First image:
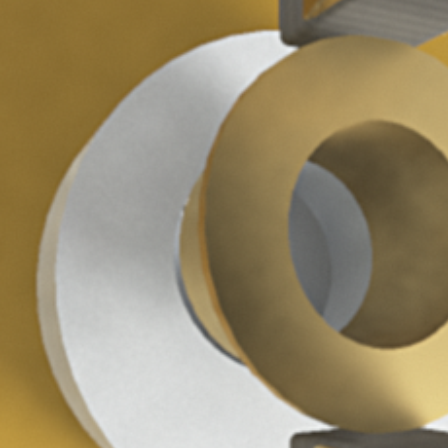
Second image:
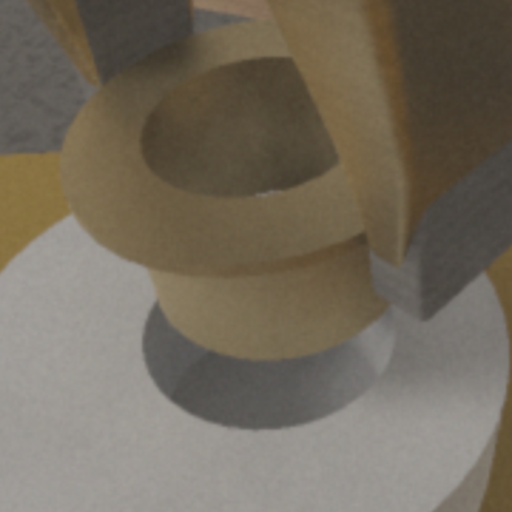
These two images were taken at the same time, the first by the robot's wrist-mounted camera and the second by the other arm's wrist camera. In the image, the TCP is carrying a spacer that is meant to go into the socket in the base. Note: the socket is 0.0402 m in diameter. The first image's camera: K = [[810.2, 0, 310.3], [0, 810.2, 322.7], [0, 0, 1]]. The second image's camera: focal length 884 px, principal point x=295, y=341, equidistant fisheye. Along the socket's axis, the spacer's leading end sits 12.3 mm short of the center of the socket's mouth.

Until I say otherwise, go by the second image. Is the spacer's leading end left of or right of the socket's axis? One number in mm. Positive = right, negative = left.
3.0
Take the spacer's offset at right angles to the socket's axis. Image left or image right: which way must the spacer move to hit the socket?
Image left
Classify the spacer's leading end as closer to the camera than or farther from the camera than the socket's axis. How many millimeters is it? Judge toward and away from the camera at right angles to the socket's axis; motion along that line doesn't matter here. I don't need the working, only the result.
farther, 2.4 mm
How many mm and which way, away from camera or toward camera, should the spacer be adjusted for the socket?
2.4 mm toward the camera.
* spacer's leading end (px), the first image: x=293, y=252
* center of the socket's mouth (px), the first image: x=285, y=259
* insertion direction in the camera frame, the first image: [-0.43, 0.02, 0.90]
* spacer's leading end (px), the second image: x=280, y=257
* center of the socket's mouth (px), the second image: x=267, y=327
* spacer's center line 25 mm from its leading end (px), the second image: x=254, y=124
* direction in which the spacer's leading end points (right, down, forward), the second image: [0.12, 0.63, 0.77]
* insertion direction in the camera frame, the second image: [0.06, 0.67, 0.74]
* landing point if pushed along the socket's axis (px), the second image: x=285, y=314
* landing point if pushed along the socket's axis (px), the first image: x=264, y=259
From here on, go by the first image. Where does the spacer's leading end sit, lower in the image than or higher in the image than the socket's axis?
higher
